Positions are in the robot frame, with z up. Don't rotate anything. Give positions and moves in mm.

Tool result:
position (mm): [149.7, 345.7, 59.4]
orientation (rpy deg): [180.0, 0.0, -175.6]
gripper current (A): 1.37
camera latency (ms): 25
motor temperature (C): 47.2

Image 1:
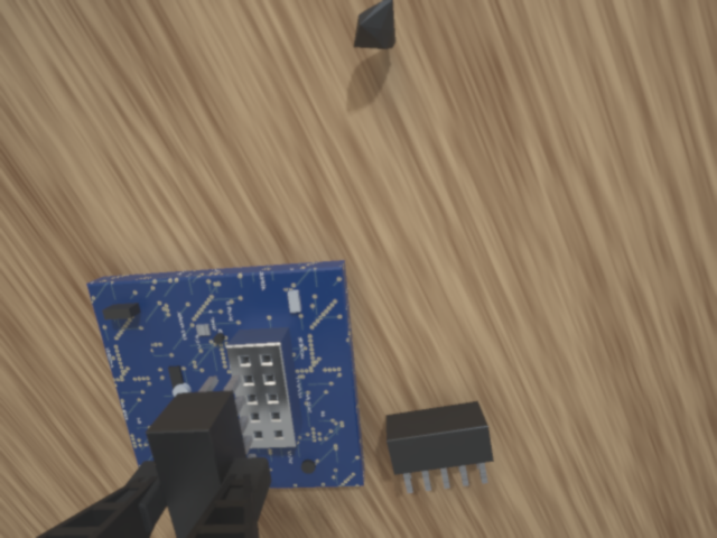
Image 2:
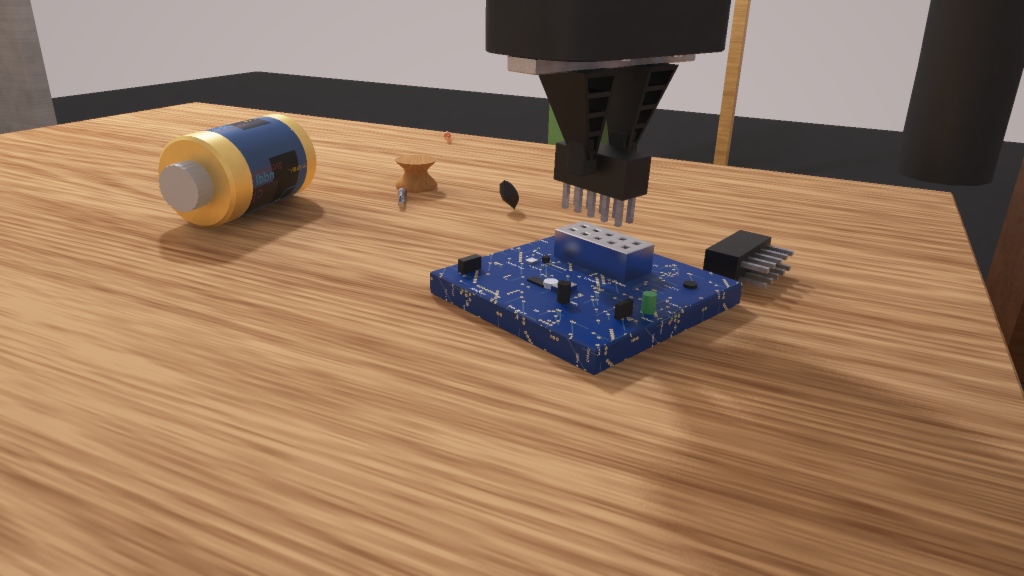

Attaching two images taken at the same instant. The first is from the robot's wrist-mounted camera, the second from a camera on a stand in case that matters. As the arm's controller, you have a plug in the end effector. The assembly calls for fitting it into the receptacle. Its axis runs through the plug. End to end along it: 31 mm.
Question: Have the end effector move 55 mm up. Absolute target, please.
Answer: [149.7, 345.7, 114.4]
